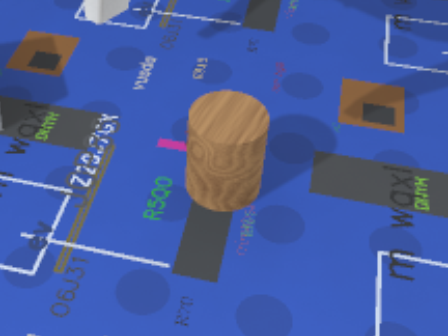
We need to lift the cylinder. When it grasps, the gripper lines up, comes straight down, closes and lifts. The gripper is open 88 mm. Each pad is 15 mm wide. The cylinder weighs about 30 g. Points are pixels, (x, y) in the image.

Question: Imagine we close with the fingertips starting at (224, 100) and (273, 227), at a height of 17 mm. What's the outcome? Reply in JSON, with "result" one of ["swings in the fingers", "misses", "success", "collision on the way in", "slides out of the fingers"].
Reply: {"result": "success"}
